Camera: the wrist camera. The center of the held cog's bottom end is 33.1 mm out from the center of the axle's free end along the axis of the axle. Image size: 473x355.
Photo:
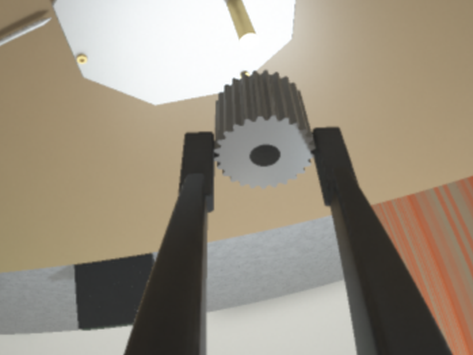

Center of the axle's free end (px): (249, 41)
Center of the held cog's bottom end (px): (259, 107)
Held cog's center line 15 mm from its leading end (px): (262, 136)
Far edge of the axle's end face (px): (251, 48)
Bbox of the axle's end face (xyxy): [239, 34, 258, 49]
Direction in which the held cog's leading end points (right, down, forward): [-0.03, -0.68, 0.73]
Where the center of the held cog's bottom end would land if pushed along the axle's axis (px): (238, 45)
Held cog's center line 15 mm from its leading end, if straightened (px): (271, 142)
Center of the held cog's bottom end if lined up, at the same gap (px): (272, 102)
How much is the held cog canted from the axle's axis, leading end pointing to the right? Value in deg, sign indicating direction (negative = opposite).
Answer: 7
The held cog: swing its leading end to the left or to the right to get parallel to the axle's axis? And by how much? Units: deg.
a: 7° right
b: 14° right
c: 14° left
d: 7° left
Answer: d
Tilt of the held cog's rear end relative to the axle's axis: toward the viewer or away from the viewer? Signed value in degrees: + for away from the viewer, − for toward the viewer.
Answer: -15
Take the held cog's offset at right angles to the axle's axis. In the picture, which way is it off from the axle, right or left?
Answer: left
